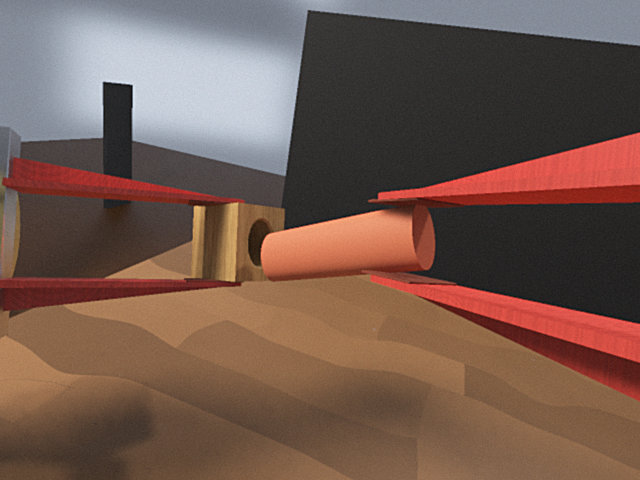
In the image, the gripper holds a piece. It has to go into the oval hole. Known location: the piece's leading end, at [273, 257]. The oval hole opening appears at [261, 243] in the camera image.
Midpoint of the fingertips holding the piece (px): [386, 238]
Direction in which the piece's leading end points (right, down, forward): [-0.70, 0.12, 0.71]
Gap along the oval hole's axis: 10.6 mm
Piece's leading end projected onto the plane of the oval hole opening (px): [261, 257]
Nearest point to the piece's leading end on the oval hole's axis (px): [272, 243]
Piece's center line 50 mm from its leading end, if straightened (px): [341, 259]
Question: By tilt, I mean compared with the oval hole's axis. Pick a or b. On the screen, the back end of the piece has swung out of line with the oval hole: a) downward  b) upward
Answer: b
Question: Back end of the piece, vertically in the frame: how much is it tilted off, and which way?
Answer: 6°, up
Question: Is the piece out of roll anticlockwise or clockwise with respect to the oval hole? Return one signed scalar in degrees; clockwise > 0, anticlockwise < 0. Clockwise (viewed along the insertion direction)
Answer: 0
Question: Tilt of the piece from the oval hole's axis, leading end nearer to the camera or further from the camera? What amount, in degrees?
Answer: Nearer, 1°
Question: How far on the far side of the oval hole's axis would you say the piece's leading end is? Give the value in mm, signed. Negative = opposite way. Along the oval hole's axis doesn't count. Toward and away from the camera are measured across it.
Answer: 0.3
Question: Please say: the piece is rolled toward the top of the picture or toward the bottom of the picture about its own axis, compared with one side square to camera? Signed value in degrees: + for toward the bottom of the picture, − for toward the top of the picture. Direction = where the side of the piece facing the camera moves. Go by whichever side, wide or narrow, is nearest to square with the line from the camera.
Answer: -8
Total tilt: 6°
